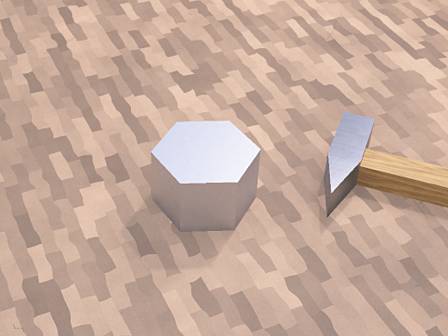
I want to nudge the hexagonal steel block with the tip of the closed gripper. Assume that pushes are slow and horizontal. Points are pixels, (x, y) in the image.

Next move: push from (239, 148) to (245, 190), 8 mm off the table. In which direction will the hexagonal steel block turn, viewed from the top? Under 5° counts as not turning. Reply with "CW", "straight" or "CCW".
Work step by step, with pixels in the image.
In the image, it goes mostly down.
The center of mass is at (205, 175). Projected to the push's height, it's at (204, 189).
The push's line passes right of the center of mass.
Pushing down, right of the center of mass, turns it clockwise.
Answer: CW
